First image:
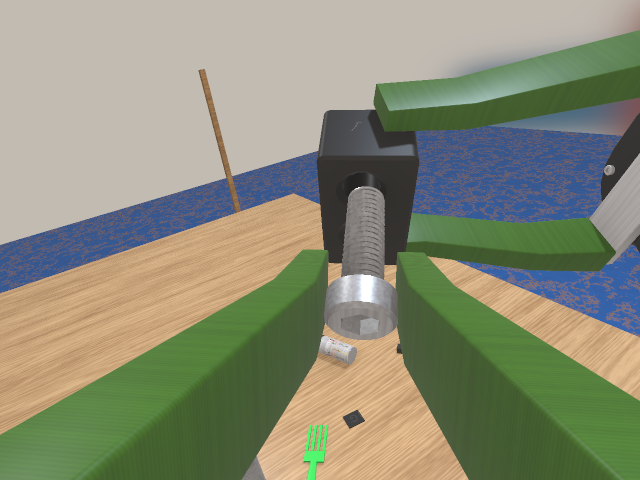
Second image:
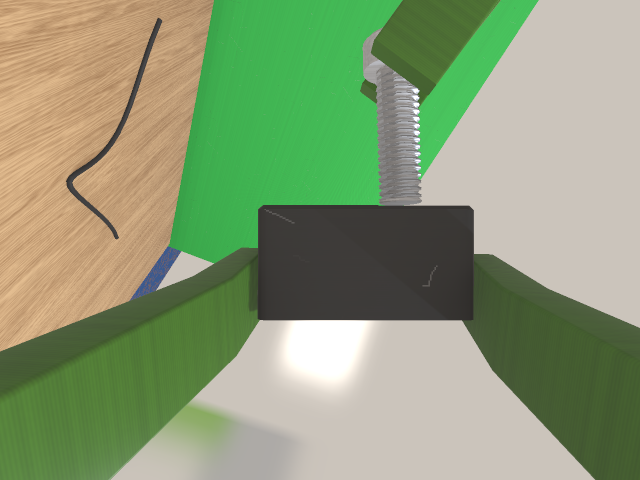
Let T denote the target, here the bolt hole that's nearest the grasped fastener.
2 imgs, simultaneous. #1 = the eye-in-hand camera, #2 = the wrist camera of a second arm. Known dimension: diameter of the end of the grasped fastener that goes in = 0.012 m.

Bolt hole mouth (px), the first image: (361, 191)
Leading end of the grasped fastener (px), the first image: (366, 199)
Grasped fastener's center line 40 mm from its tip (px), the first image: (361, 306)
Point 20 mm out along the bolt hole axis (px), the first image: (359, 236)
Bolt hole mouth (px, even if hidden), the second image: (404, 210)
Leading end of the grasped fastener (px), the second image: (400, 203)
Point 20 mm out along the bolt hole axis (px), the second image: (404, 139)
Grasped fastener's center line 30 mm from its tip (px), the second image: (397, 95)
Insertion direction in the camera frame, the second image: [0.00, 1.00, 0.00]
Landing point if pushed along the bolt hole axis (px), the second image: (400, 210)
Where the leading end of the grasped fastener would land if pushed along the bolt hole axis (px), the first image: (366, 195)
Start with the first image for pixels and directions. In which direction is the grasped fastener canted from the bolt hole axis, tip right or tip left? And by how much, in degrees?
Right, 1°
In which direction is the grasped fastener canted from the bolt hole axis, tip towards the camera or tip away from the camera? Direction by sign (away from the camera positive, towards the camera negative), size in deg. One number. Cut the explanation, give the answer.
-1
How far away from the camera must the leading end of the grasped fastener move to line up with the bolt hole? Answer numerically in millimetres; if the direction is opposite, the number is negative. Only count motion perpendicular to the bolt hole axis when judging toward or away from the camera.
-1.6
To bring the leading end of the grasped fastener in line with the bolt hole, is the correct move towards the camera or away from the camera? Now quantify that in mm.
Towards, 1.6 mm
